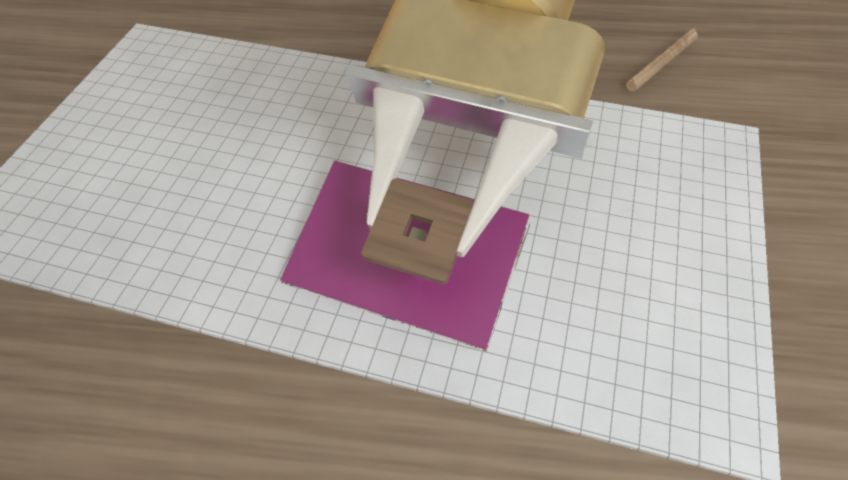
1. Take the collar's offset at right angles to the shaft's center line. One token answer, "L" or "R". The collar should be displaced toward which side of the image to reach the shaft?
L

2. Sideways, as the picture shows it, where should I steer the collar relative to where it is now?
Further left
